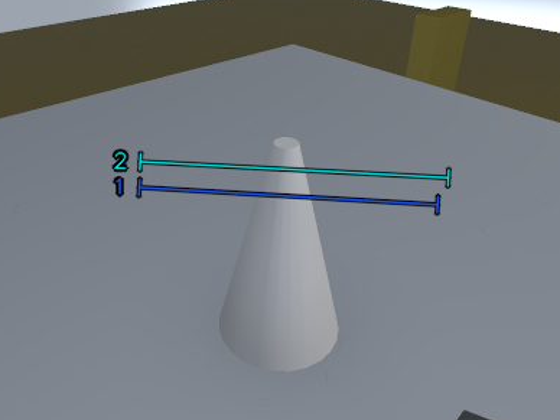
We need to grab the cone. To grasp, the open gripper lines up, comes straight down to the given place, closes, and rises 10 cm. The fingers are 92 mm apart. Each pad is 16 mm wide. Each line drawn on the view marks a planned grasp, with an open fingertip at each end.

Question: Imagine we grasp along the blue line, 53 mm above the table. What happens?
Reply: It's held firmly, and lifts cleanly.
